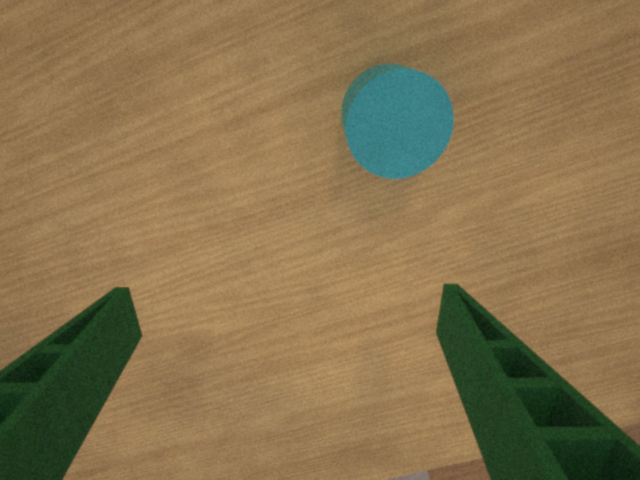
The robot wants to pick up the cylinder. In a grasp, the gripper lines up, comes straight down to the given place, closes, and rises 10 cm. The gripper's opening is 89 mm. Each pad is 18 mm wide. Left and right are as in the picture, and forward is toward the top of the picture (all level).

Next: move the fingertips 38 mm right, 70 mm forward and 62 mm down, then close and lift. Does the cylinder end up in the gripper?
No.
